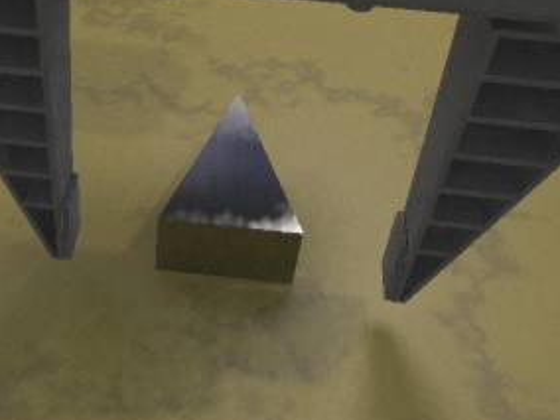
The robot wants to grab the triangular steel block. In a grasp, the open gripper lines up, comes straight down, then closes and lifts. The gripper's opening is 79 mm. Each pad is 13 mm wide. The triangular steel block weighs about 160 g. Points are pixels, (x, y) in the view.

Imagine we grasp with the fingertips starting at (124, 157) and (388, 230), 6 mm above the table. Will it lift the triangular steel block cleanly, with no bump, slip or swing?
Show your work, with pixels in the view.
Way in: clear.
The fingers overlap it by 14 mm from their tips.
Width at the pads: 21 mm
Once gripped, the pads press on it about 20° from head-on.
Weight: about 160 g
Center of mass: (229, 202), 11 mm horizontally from the middle of where it's gripped
The pads can hold that.
Answer: Yes.
